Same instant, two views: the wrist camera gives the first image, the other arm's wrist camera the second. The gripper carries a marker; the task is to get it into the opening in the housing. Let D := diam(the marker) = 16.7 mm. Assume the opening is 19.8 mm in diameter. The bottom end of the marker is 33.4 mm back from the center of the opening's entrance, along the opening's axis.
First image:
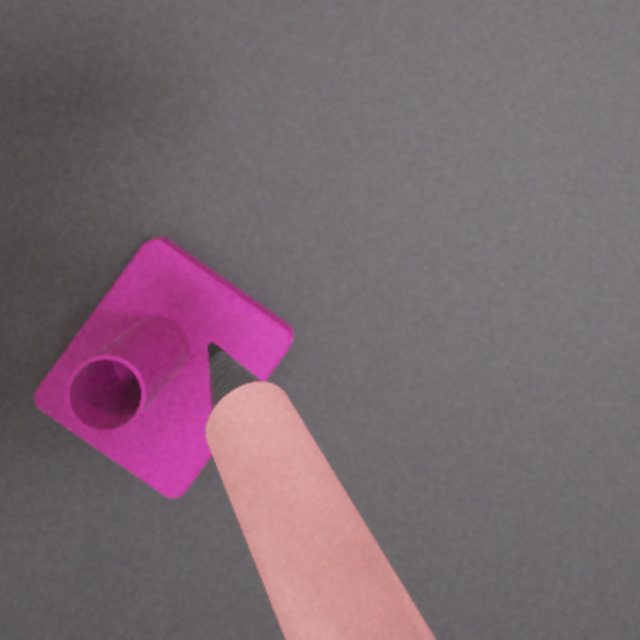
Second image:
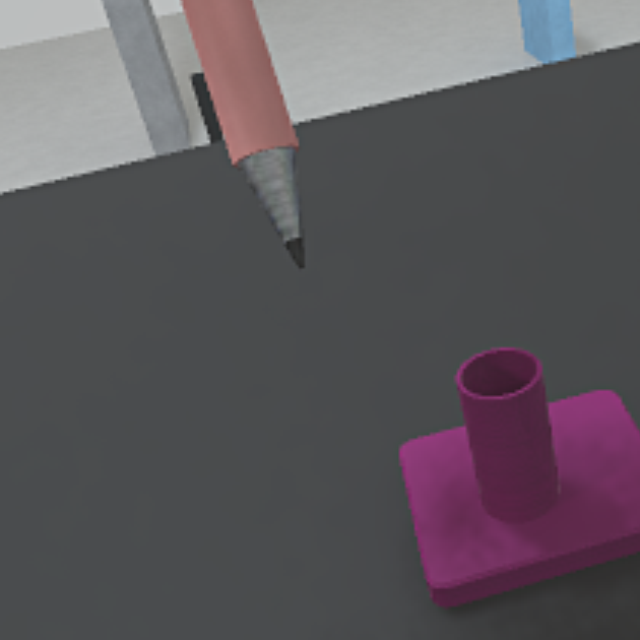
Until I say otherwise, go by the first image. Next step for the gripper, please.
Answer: Swing the marker's tail end 28° left and 15° toward the top of the picture, pivoting on its leading end. Shift the marker 38.0 mm left and 23.6 mm toward the bottom of the picture. Then slide it straight in.
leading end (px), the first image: x=211, y=345
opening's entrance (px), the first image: x=105, y=394
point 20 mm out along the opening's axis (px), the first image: x=71, y=425
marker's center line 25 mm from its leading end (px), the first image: x=243, y=408
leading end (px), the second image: x=302, y=267
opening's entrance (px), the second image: x=498, y=372
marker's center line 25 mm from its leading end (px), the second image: x=271, y=172
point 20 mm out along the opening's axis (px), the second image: x=487, y=306
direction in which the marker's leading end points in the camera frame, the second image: [0.31, 0.95, -0.03]
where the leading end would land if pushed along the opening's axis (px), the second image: x=333, y=377
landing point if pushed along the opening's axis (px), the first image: x=242, y=308
